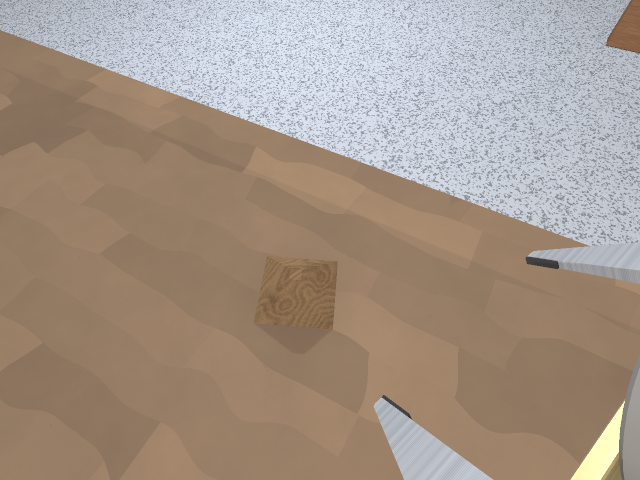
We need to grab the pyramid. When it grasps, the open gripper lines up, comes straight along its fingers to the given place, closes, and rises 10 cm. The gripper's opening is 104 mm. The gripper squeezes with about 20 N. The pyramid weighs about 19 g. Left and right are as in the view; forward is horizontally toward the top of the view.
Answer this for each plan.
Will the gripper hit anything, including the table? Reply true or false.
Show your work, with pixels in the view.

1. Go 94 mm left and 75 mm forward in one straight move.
Path of the gripper's tip: [462, 322] to [274, 202]
Height above the table: 90 mm to 90 mm
Nothing is in the way.
Answer: false
